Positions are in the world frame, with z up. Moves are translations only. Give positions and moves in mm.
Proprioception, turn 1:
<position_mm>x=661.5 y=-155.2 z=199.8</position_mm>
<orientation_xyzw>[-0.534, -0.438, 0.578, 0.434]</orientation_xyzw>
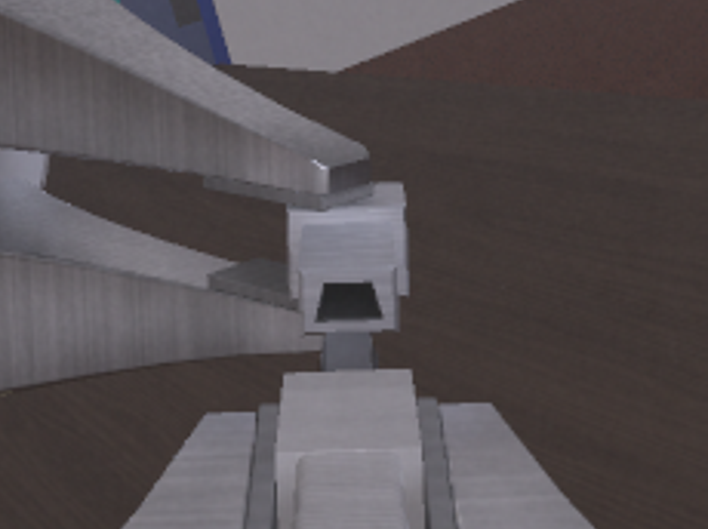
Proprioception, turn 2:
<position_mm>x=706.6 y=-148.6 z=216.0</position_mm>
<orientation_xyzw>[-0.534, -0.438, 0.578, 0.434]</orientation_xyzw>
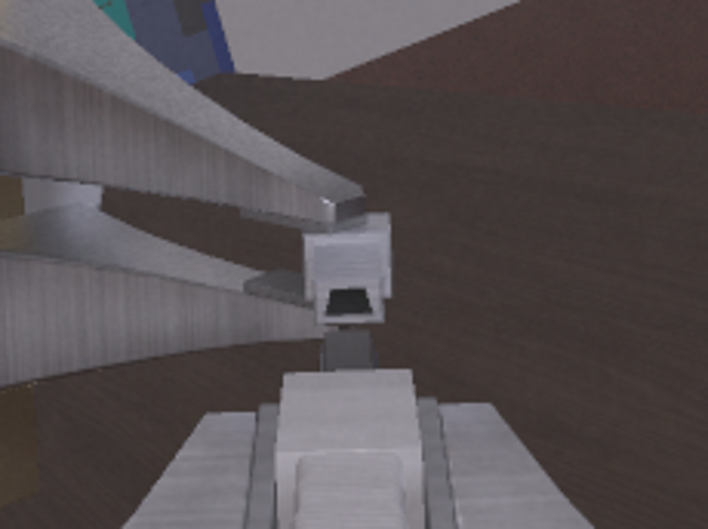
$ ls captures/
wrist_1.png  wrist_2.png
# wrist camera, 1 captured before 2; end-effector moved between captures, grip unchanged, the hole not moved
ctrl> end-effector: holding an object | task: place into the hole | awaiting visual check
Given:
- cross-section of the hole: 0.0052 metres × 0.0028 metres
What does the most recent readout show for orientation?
[-0.534, -0.438, 0.578, 0.434]
